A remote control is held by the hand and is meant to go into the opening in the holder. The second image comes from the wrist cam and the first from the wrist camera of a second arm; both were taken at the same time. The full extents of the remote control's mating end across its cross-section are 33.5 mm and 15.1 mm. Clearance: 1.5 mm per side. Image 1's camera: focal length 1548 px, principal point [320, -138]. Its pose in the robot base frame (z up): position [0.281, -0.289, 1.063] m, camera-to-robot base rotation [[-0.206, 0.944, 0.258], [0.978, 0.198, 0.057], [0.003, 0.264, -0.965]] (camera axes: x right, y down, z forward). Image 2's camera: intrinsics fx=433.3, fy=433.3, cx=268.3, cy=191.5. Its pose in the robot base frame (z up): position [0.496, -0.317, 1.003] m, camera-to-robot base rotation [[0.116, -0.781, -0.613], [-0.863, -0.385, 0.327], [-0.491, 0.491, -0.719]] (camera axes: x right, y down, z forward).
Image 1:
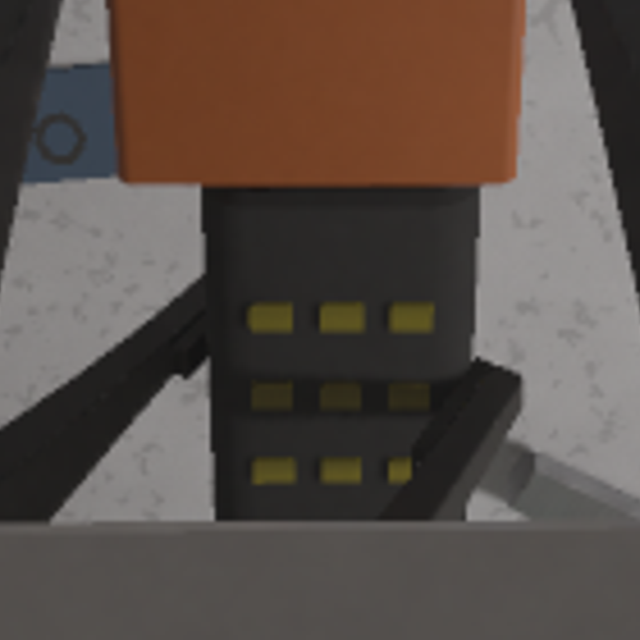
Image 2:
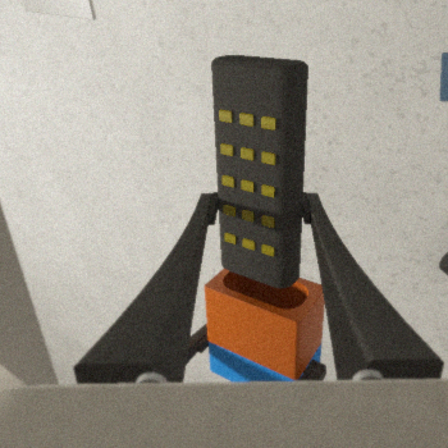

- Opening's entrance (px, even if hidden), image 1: [316, 122]
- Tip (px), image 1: [340, 159]
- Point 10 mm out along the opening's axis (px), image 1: [317, 193]
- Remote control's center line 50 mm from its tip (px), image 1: [340, 476]
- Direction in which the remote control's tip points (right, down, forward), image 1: [0.00, -0.92, -0.40]
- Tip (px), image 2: [259, 271]
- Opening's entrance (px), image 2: [264, 286]
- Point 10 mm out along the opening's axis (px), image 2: [264, 265]
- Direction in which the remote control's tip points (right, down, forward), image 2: [0.00, 0.91, 0.42]
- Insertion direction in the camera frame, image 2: [0.00, 0.91, 0.42]
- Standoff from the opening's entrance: 0.58 cm
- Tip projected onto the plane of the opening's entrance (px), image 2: [259, 282]
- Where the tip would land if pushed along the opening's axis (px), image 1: [340, 118]
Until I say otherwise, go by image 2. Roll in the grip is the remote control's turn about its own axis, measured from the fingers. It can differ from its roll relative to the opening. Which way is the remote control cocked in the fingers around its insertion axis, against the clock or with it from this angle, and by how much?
With the clock, 31°
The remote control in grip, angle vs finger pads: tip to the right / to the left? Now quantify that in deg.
0°
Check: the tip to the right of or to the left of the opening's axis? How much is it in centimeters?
Left, 0.20 cm
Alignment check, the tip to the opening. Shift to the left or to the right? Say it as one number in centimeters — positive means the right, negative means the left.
0.20
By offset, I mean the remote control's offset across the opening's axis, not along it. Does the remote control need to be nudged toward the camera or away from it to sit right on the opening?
Toward it
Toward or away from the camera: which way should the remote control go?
Toward the camera
